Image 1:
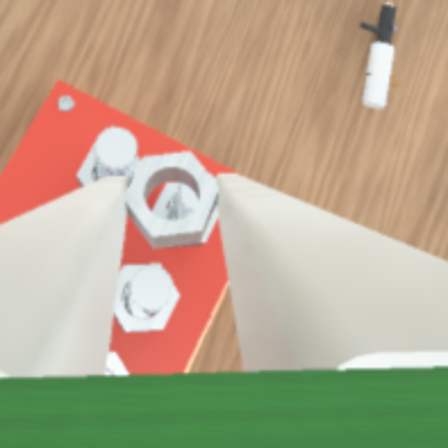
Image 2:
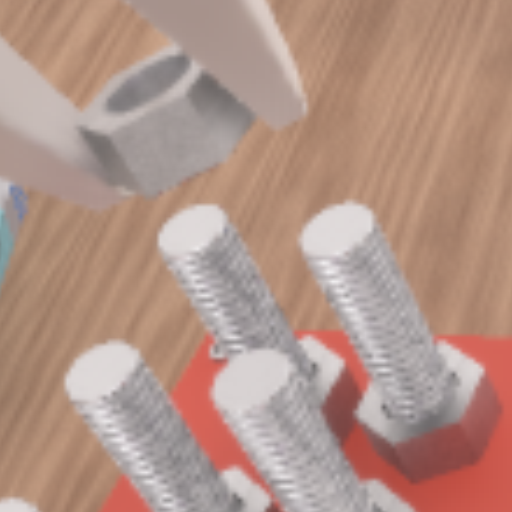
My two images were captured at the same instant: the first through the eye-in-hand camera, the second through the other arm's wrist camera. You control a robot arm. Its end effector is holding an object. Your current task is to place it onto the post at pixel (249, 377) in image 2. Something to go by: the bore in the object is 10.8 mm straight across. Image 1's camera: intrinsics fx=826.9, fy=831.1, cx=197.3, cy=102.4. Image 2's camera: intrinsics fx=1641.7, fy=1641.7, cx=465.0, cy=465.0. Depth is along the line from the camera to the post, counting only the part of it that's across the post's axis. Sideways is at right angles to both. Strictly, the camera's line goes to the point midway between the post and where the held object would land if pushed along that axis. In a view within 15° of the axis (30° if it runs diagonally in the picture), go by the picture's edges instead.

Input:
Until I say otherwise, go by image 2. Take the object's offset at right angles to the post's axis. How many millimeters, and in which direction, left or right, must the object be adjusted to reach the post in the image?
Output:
7.2 mm, left

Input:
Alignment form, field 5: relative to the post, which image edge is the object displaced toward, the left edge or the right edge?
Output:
Right edge

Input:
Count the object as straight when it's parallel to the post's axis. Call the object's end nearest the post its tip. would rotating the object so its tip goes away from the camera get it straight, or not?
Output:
yes

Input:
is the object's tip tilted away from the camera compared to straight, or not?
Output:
no

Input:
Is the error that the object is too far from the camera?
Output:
Yes

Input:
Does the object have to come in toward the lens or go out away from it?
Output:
in

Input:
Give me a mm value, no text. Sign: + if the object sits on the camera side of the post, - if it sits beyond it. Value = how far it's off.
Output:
-12.5
